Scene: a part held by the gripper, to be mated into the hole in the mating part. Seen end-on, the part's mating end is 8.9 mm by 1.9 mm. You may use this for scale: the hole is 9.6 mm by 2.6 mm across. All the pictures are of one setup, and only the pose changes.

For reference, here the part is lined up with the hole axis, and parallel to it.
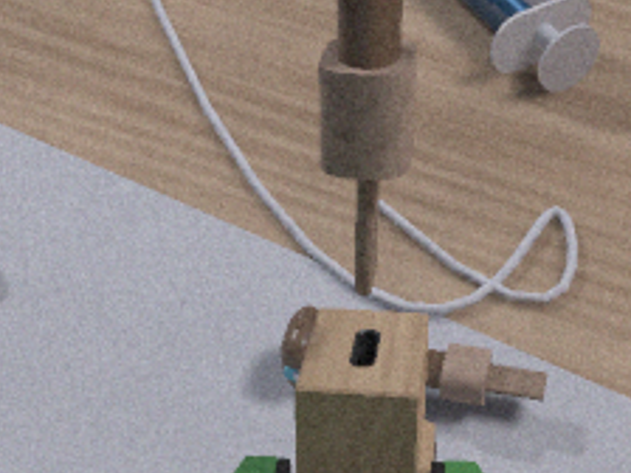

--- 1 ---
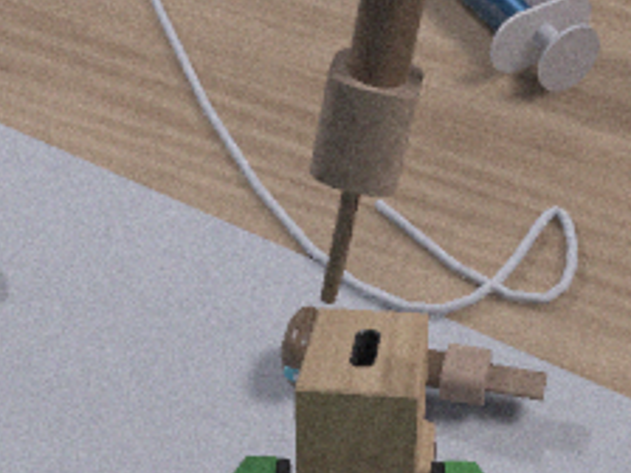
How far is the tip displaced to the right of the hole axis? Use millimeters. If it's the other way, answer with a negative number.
-4
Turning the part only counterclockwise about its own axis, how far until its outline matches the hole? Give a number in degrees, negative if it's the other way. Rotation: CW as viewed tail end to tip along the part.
0
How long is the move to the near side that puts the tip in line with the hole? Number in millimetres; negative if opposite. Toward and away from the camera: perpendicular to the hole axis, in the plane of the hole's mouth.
0
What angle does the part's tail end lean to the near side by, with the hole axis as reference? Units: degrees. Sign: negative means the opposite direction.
0

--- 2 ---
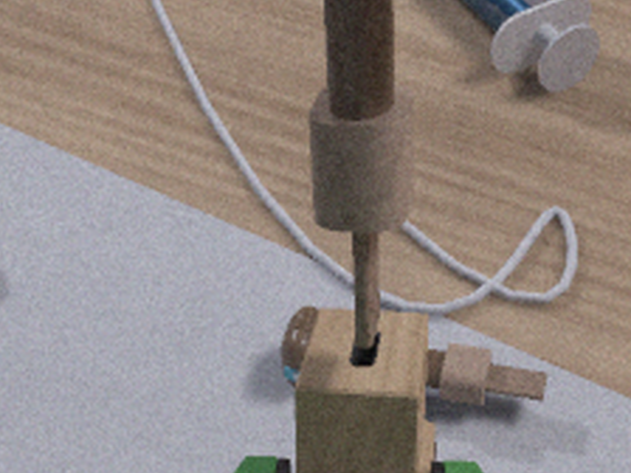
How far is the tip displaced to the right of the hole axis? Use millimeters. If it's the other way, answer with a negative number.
0
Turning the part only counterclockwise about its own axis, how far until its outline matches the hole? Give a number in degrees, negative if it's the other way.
1
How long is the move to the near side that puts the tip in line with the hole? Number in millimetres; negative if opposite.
-8
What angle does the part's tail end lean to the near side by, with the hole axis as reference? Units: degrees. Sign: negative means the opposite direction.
0

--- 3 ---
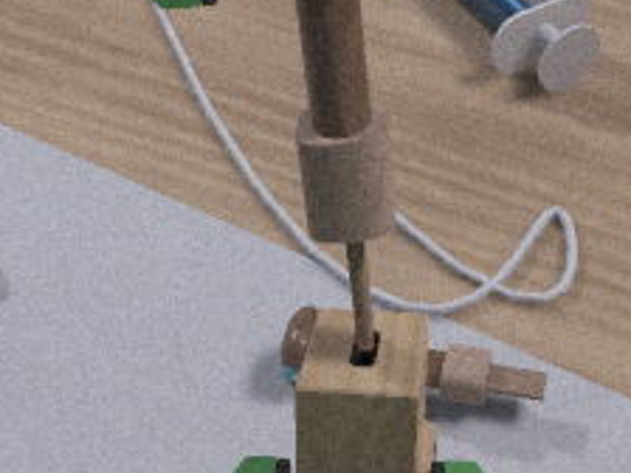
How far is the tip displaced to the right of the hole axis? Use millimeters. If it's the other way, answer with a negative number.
0
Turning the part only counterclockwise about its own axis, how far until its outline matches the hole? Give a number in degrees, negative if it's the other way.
-6
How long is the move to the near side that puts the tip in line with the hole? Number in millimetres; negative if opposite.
0
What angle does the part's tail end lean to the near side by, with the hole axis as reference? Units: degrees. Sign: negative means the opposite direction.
-1

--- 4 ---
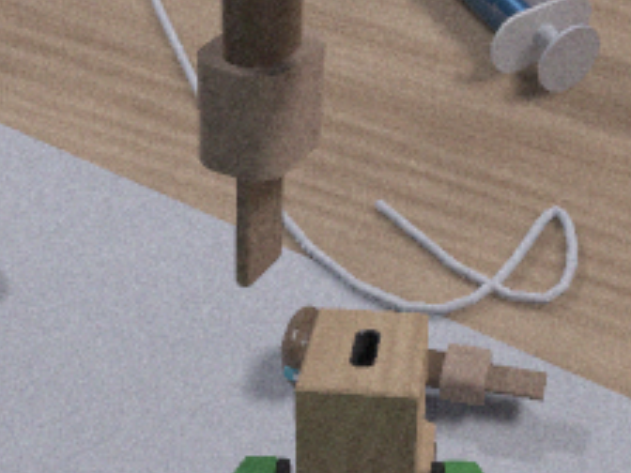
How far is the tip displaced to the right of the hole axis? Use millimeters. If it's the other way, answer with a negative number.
-13
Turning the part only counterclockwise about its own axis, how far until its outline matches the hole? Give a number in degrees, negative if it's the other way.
18
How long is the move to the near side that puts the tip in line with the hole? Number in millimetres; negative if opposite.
-3
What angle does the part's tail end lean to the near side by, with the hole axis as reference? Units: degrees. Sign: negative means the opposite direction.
7

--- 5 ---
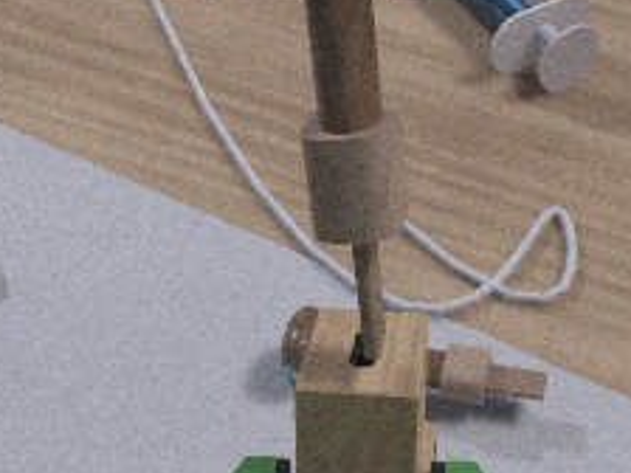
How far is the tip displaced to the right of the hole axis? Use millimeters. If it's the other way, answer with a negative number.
1
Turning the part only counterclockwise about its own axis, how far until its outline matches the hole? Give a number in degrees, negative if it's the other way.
0
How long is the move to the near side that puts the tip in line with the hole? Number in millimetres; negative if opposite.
-6
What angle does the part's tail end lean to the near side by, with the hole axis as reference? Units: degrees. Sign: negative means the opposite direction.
-3
